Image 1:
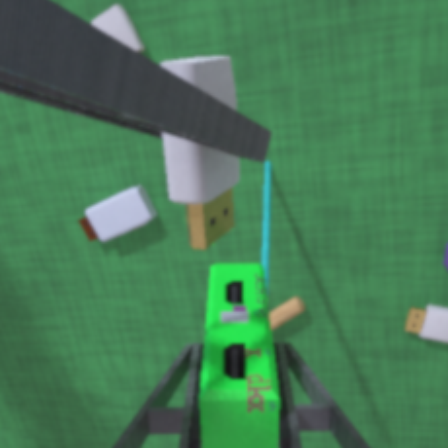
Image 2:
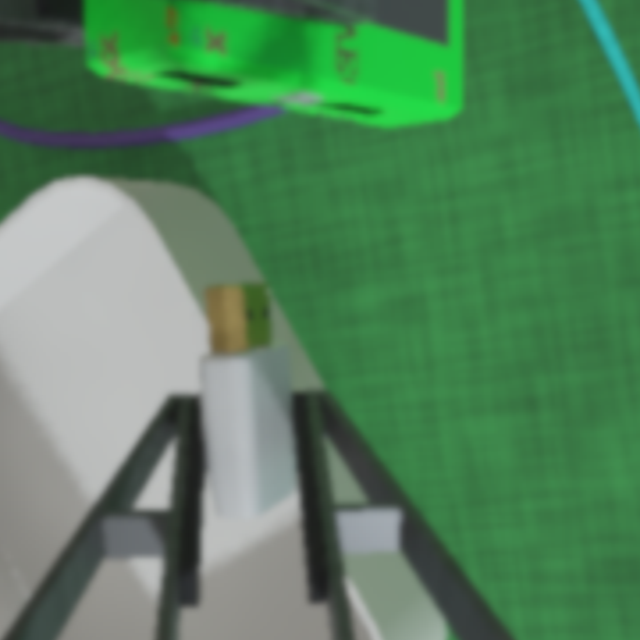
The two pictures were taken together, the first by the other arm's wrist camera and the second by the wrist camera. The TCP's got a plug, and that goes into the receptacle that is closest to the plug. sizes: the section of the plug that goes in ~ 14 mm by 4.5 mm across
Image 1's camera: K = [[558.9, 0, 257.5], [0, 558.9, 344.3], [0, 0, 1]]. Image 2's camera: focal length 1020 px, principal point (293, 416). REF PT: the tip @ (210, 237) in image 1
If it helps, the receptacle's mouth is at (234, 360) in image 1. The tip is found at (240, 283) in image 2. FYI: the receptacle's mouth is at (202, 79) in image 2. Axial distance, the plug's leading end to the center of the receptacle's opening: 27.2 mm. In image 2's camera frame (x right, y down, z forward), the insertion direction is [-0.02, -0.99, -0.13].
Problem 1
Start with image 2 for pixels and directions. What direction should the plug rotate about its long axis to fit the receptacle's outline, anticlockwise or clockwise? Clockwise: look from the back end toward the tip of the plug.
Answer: anticlockwise
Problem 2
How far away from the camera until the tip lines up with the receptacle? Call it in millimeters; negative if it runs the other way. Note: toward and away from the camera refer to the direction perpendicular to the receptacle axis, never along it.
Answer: 1.4
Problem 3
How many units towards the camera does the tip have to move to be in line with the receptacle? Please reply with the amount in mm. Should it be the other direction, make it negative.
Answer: -1.4
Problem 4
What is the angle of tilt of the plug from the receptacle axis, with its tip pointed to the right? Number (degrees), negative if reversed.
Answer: -3
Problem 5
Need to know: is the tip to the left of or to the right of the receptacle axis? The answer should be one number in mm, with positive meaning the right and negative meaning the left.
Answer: 4.5
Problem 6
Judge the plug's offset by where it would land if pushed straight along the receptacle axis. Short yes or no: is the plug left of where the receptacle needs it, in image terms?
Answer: No
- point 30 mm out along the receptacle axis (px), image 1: (231, 227)
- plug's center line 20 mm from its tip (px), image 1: (202, 128)
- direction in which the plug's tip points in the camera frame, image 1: [0.03, 0.87, 0.49]
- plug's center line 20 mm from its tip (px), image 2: (251, 428)
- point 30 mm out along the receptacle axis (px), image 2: (207, 304)
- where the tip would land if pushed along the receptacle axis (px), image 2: (235, 77)
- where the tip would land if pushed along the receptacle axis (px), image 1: (215, 355)
